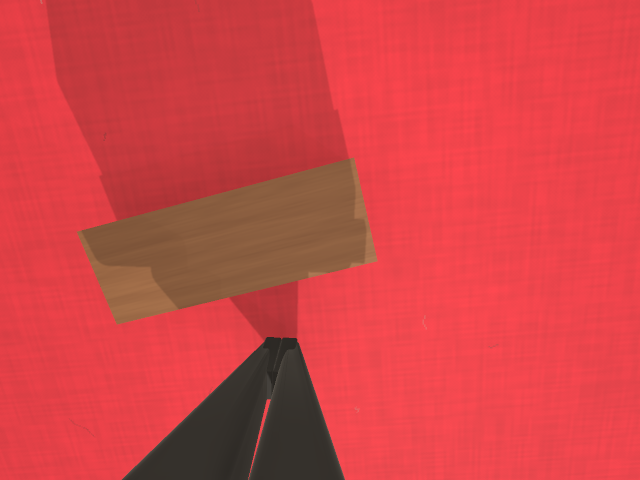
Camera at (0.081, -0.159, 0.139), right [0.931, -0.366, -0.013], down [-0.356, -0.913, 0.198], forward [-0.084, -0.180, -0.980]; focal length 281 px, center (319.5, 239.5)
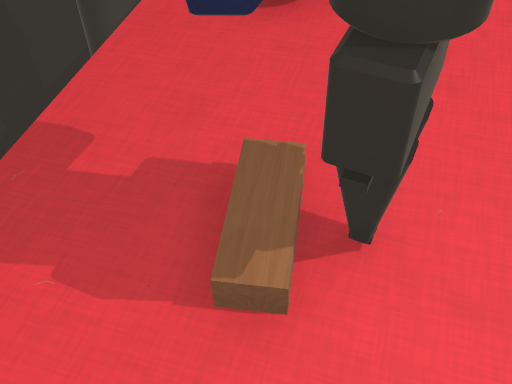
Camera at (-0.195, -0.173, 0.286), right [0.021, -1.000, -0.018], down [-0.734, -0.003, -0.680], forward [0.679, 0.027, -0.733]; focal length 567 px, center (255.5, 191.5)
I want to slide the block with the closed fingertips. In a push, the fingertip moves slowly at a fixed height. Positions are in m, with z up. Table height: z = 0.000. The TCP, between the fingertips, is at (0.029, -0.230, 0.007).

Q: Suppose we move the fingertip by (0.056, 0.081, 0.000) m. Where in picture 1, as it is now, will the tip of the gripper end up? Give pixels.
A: (324, 160)

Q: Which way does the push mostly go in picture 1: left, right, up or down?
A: up

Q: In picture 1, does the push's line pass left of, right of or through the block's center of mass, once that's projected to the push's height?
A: Right of it

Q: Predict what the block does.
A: It slides, and turns counterclockwise by about 40° (seen from above).

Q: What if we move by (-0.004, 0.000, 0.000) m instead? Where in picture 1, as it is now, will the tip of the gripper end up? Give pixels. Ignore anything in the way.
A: (274, 352)
